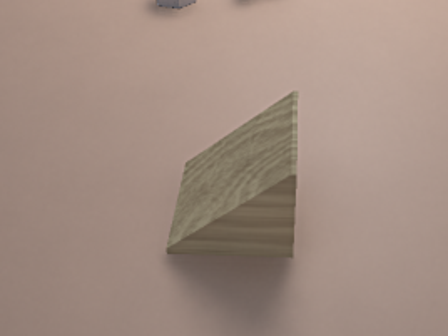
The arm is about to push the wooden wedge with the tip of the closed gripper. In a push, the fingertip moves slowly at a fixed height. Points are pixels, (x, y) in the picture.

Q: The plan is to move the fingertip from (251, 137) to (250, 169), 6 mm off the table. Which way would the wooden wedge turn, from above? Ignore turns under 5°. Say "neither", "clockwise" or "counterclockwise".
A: neither
